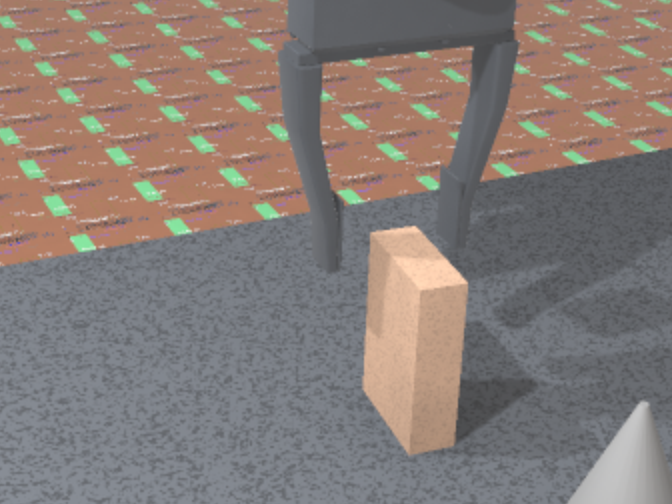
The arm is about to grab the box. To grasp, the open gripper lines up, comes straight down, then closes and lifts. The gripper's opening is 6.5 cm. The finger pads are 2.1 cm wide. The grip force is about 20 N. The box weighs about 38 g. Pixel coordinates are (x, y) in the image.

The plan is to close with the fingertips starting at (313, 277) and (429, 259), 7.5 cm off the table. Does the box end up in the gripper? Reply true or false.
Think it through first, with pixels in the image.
Way in: clear.
The fingers overlap it by 2.0 cm from their tips.
Width at the pads: 2.7 cm
Once gripped, the pads press on it head-on.
Weight: about 38 g
Center of mass: (412, 339), 2.8 cm horizontally from the middle of where it's gripped
The pads can hold that.
Answer: true
